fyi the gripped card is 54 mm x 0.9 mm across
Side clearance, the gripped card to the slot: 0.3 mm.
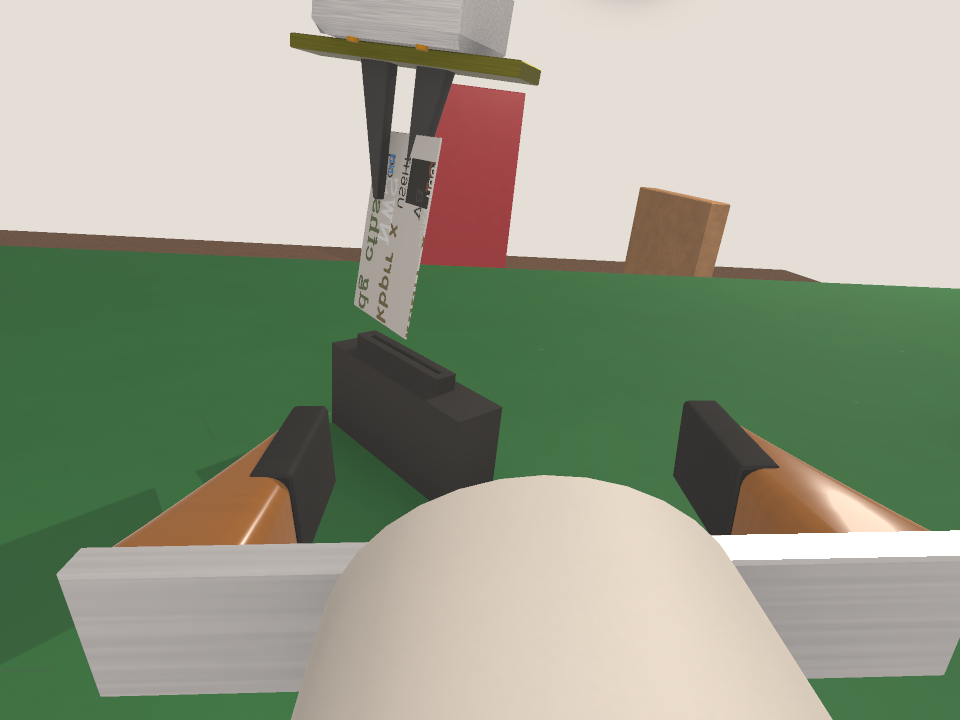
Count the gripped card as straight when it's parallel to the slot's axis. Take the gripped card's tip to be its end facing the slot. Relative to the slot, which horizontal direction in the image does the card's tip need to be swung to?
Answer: Right
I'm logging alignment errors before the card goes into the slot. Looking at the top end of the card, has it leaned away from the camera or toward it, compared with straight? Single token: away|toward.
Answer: away
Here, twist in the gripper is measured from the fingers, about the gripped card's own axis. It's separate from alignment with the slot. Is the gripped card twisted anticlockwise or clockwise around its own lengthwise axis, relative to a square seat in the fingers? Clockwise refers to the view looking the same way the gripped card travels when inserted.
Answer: clockwise
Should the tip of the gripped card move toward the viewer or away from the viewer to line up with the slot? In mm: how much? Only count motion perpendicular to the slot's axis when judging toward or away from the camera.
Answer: 12.1 mm toward
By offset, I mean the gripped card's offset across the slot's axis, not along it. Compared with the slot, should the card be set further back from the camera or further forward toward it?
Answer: Further forward
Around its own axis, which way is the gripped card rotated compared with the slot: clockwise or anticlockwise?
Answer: clockwise
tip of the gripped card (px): (378, 320)
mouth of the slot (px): (403, 352)
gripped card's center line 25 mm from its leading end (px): (386, 270)
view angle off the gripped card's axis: 75°
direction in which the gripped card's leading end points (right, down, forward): [-0.21, 0.93, 0.30]
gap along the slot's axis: 11.1 mm
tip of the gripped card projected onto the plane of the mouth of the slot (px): (377, 342)
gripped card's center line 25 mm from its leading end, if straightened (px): (379, 270)
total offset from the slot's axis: 17.4 mm
